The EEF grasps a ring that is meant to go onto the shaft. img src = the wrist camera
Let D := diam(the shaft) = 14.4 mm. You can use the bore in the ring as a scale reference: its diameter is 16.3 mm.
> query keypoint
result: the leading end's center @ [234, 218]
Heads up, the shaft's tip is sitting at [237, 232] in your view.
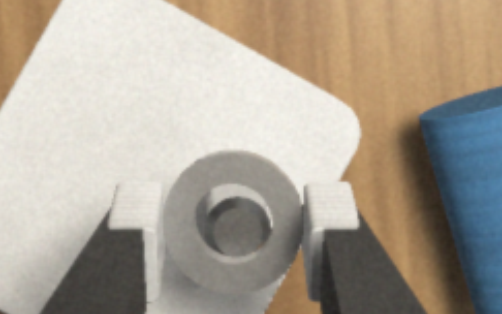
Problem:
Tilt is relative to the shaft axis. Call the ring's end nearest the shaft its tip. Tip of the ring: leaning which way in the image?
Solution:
Right

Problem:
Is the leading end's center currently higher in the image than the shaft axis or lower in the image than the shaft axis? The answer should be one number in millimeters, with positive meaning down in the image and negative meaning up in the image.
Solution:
-3.5

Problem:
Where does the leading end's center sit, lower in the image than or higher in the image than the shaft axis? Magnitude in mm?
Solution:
higher, 3.5 mm

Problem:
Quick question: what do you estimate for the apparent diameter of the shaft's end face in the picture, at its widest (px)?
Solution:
49 px

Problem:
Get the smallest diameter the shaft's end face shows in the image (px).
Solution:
49 px

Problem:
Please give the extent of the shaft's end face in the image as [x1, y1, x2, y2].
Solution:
[213, 208, 262, 257]

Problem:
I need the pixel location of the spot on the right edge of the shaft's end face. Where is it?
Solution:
[262, 232]

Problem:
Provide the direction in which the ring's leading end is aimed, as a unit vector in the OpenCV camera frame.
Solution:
[0.09, -0.02, 1.00]

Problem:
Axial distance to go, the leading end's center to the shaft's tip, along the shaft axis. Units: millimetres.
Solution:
Can't tell exactly from nearly end-on: roughly 0 to 7 mm. A side view would settle it.

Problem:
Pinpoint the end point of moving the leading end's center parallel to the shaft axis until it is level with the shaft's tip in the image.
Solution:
[234, 216]

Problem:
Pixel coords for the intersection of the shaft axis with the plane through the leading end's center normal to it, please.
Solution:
[237, 234]
